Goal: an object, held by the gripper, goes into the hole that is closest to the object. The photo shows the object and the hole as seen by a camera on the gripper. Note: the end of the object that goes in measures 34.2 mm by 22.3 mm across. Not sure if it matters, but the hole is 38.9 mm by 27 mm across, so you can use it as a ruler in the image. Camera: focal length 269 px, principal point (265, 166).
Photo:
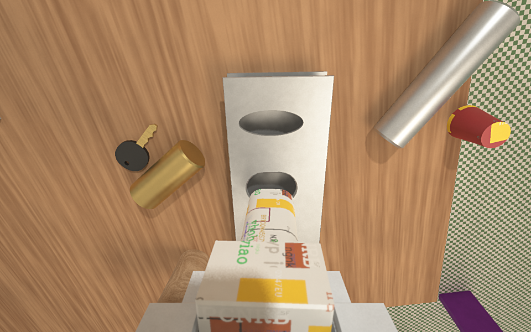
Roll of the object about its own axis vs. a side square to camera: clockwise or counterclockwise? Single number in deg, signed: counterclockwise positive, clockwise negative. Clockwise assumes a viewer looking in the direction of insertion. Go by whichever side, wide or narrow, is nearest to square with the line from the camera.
2

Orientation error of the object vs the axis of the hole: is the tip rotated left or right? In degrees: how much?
2 degrees right

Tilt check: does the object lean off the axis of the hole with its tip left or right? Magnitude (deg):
2 degrees right

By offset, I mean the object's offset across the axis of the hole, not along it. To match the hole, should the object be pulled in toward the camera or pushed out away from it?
Pulled in

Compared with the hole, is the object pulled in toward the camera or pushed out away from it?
Pushed out

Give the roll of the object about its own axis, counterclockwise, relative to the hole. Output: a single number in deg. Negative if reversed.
-1

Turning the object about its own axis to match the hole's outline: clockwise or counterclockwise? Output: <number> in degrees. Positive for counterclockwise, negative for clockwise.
1

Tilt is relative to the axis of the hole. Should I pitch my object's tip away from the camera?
No.

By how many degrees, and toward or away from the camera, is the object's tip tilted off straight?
4 degrees, away from the camera.
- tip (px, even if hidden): (271, 201)
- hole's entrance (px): (271, 188)
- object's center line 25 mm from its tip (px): (270, 219)
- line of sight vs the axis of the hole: 30 degrees
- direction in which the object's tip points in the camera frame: [0.04, -0.37, 0.93]
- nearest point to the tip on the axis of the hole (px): (271, 194)
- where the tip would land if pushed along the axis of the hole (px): (271, 195)
